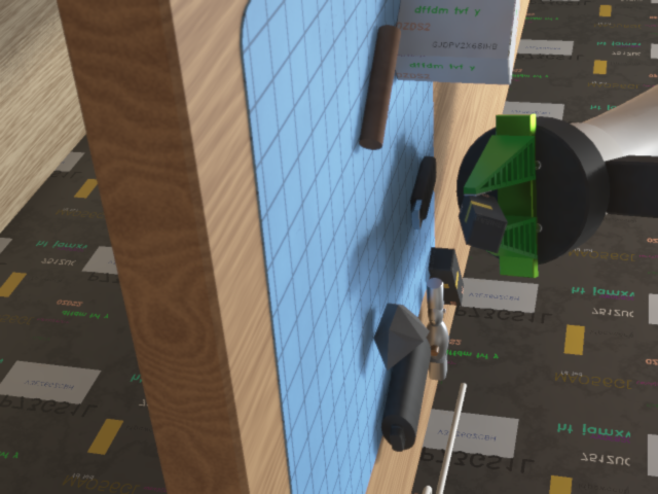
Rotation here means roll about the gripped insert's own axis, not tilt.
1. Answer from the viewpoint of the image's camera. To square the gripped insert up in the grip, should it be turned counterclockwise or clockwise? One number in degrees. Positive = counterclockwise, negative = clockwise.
19
